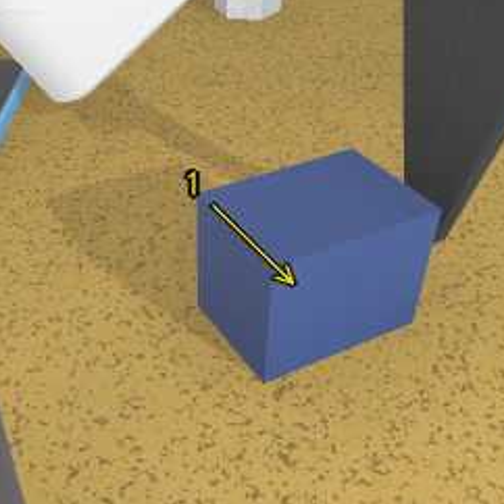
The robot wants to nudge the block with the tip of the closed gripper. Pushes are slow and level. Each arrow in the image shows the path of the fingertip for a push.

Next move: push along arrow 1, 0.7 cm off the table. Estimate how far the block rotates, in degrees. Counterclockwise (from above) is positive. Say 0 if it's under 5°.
0
